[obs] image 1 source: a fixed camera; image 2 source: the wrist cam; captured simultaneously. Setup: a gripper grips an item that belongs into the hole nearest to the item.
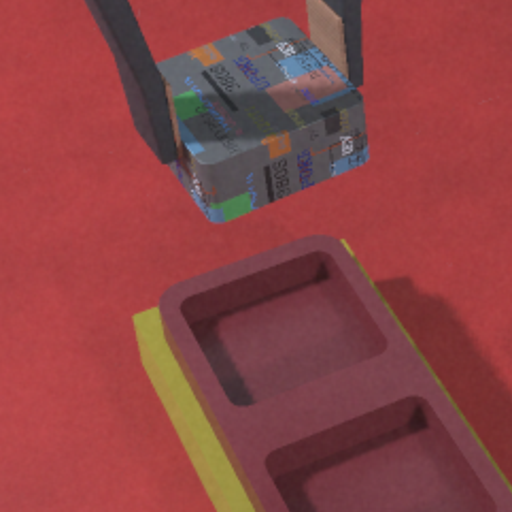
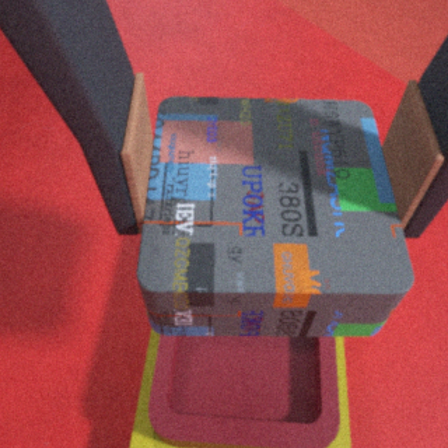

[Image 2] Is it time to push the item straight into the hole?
No. Turn the item 4° clockwise, as seen from its upper end. Then slide it straight in.
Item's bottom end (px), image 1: (256, 145)
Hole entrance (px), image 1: (282, 325)
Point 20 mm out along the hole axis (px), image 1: (276, 282)
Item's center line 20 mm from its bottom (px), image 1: (248, 94)
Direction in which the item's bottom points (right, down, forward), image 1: [0.05, 0.78, 0.63]
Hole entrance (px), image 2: (247, 341)
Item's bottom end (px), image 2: (262, 235)
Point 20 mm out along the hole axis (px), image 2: (250, 321)
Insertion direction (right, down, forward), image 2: [-0.03, 0.60, 0.80]
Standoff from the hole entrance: 78 mm
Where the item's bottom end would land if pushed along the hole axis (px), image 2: (248, 343)
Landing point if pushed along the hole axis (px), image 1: (280, 324)
